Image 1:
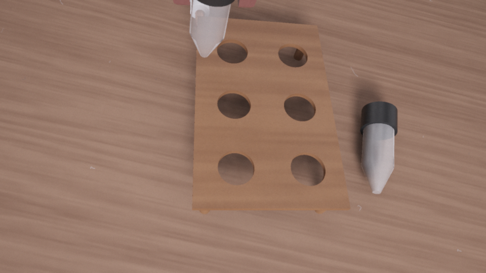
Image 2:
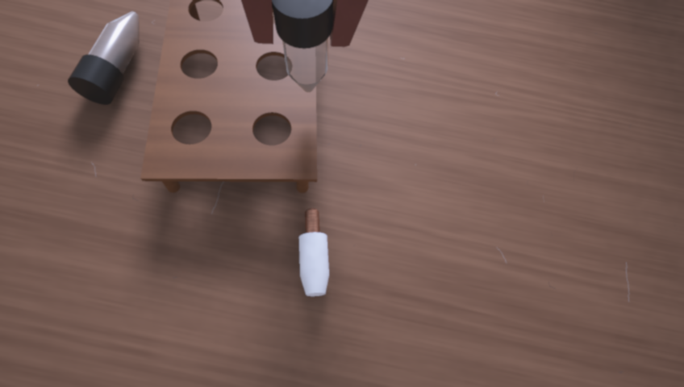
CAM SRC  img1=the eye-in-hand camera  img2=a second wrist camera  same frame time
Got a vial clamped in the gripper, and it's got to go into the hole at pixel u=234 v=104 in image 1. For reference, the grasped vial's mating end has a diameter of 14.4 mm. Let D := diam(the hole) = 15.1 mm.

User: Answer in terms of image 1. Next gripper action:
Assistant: Swing the vial's rear end 3 deg left and 4 deg to the near side, pivoting on its leading end. Shift the vial 16 mm right and 17 mm to the near side. Then push it straight in.
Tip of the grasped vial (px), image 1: (204, 54)
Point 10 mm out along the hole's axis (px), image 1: (237, 91)
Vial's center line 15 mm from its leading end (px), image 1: (207, 28)
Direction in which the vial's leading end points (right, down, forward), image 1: [-0.19, 0.50, 0.84]
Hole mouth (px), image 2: (274, 65)
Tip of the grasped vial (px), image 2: (308, 88)
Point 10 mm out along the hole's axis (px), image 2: (272, 48)
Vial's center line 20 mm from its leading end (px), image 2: (306, 53)
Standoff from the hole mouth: 10 mm
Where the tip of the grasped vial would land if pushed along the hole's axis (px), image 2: (308, 104)
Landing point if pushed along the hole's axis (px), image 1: (203, 68)
